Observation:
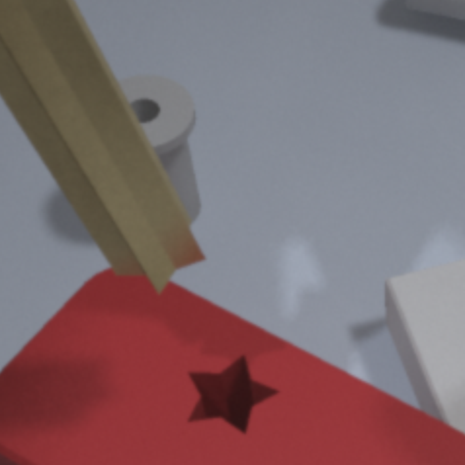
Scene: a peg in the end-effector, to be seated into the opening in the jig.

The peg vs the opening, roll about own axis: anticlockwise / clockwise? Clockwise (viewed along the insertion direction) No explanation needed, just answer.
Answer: Clockwise
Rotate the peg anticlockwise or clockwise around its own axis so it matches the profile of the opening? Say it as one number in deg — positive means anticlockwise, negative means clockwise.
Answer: 20
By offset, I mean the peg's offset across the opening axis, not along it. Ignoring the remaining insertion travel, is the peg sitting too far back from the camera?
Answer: Yes.
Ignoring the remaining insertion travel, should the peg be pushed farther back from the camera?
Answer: No.
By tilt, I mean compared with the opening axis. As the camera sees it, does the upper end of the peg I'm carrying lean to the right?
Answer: No
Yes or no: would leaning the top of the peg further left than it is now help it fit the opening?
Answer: no
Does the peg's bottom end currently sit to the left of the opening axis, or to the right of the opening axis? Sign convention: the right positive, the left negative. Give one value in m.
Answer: -0.004
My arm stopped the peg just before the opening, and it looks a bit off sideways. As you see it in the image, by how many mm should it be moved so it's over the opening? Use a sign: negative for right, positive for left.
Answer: -4 mm
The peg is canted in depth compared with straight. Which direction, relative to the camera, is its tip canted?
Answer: Toward the camera
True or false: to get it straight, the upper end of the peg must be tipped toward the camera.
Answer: True
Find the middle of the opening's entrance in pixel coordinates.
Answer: (229, 394)
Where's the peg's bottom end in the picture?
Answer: (163, 258)
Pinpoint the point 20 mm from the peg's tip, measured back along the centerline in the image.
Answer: (96, 142)
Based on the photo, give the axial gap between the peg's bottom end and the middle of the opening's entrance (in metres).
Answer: 0.026 m
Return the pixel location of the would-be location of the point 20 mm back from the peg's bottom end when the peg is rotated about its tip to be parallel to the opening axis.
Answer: (132, 140)
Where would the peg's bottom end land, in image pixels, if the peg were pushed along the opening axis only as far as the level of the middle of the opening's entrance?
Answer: (194, 376)
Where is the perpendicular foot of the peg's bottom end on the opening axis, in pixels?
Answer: (203, 278)
